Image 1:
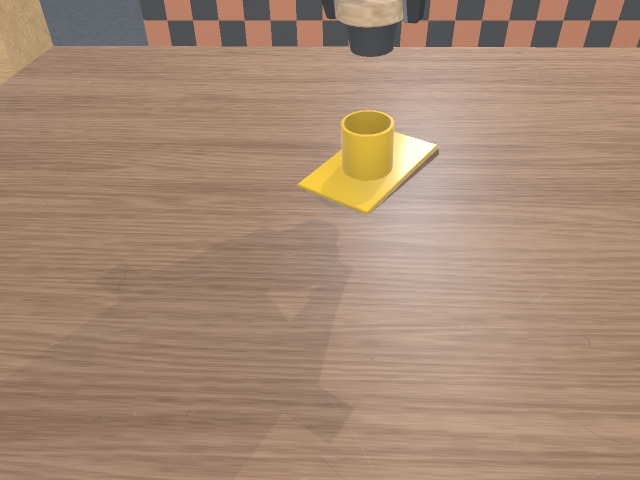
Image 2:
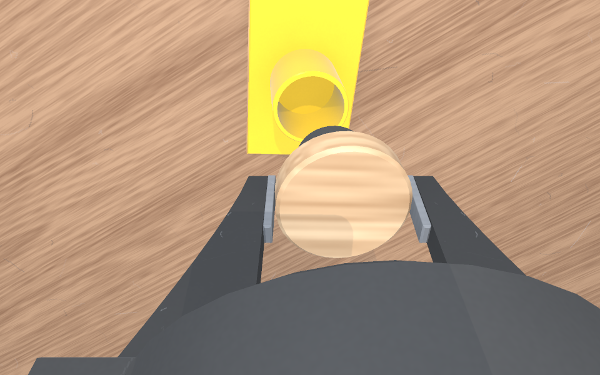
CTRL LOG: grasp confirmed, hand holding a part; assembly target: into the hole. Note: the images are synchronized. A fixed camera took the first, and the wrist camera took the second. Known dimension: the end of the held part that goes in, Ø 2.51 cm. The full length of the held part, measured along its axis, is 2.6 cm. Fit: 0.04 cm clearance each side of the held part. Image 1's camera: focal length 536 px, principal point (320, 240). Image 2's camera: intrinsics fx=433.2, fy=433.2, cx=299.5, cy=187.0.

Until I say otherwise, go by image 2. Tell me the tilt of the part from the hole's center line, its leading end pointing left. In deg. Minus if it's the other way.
-1

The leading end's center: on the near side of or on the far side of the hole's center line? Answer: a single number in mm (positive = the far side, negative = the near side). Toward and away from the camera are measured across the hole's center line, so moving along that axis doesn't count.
-1.3

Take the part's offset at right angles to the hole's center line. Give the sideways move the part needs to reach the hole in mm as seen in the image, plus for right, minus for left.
-1.9 mm

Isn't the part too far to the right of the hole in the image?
Yes
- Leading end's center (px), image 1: (371, 48)
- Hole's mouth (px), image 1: (367, 122)
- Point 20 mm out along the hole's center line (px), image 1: (367, 88)
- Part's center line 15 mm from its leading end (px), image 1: (371, 17)
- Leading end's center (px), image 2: (331, 158)
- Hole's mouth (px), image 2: (311, 109)
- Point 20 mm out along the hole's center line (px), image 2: (317, 132)
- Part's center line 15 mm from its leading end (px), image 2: (338, 185)
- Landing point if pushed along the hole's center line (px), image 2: (314, 104)
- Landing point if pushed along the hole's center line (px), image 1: (371, 121)

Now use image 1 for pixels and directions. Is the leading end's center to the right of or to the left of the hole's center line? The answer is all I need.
Right

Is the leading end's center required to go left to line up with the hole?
Yes

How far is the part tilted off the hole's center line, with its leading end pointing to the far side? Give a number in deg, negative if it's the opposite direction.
0
